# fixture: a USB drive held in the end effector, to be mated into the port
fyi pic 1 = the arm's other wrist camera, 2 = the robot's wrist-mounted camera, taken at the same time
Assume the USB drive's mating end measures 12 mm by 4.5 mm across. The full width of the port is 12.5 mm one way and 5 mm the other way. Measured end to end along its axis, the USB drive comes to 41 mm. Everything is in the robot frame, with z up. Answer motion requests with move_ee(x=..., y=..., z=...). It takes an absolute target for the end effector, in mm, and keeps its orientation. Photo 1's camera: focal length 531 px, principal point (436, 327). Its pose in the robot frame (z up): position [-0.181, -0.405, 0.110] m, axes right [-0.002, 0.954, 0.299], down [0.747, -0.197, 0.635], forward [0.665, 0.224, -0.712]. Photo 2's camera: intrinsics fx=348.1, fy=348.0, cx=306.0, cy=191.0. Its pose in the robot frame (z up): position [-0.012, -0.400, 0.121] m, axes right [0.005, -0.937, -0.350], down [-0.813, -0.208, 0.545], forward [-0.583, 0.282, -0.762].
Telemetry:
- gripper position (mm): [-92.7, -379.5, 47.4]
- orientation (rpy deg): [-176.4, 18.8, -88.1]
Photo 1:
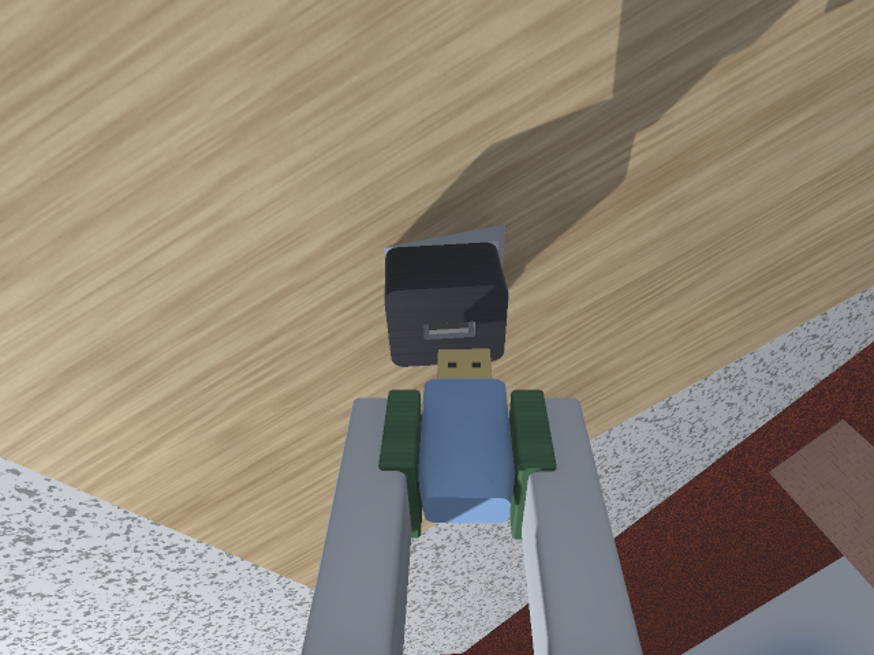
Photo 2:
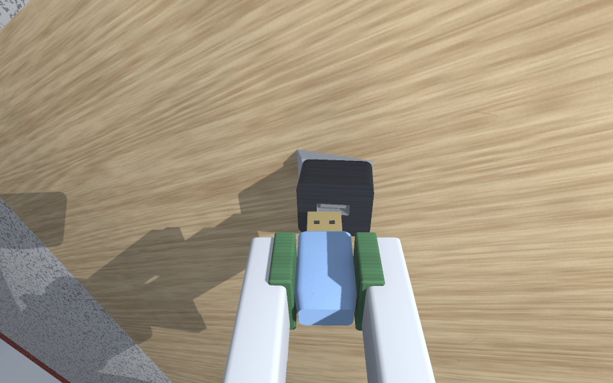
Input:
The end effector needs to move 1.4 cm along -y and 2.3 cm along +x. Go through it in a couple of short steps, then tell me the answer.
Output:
Now at [-92.7, -379.5, 47.4]
Move by [23.0, -14.0, 0.0]
x: -92.7 + 23.0 = -69.7
y: -379.5 - 14.0 = -393.5
z: 47.4 + 0.0 = 47.4
Answer: move_ee(x=-69.7, y=-393.5, z=47.4)
